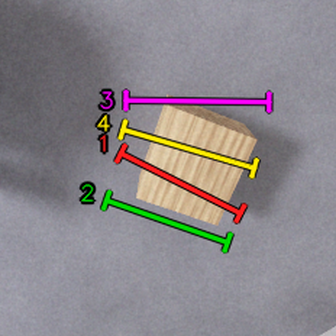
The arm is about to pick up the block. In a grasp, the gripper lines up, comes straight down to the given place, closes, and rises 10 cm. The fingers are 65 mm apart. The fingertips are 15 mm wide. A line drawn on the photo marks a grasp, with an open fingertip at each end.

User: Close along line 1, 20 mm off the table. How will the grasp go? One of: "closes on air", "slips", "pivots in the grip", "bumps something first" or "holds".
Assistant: holds
